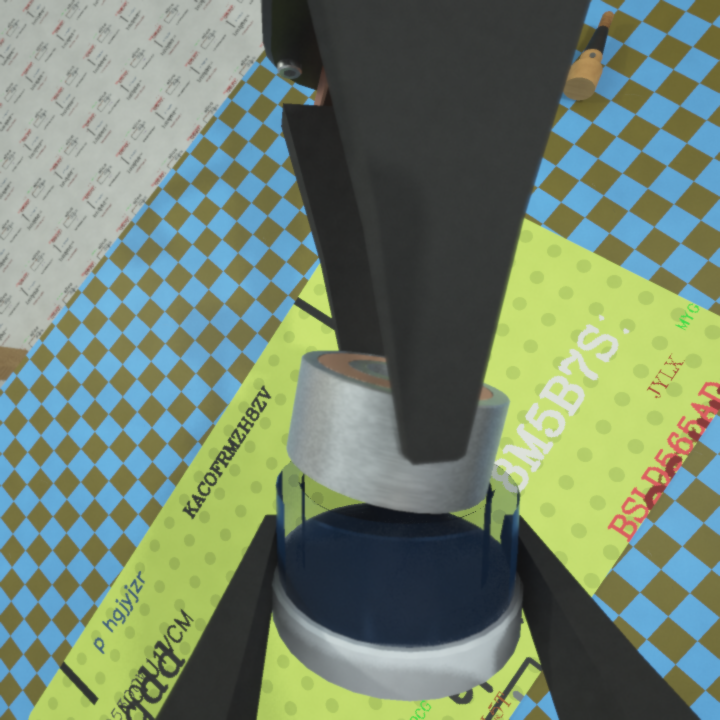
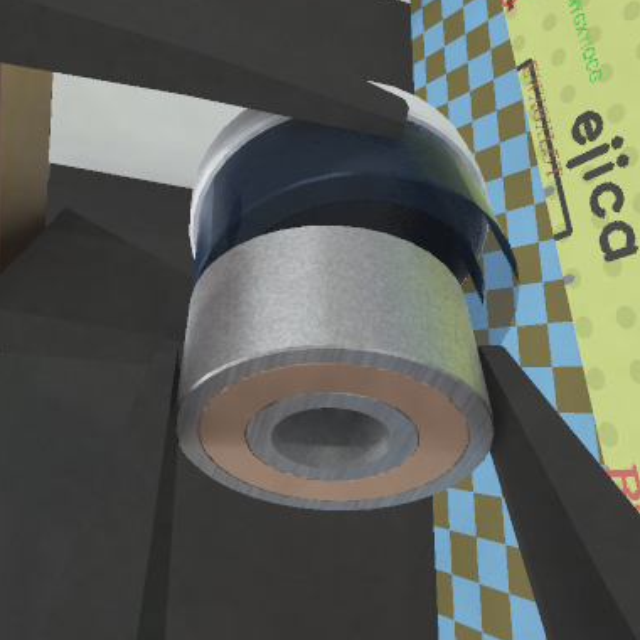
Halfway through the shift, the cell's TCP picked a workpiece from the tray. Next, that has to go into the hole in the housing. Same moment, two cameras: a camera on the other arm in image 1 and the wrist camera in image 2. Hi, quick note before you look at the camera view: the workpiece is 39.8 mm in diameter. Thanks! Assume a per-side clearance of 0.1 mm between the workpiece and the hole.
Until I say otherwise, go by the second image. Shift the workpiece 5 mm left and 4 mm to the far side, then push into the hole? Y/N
No. That move goes the wrong way. Tilt the workpiece's back end 5° right and 9° to the near side, pivoting on its leading end. Move the workpiece 5 mm right and 4 mm to the far side. Then guide it straight in.
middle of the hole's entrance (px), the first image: (394, 474)
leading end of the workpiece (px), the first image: (385, 459)
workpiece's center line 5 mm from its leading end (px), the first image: (390, 435)
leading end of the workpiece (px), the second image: (325, 319)
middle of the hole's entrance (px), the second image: (354, 309)
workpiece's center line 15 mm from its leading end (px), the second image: (329, 418)
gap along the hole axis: 6 mm
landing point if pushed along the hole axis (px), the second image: (321, 292)
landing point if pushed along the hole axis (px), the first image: (384, 486)

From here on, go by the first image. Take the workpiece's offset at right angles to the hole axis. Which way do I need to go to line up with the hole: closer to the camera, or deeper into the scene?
Deeper into the scene.
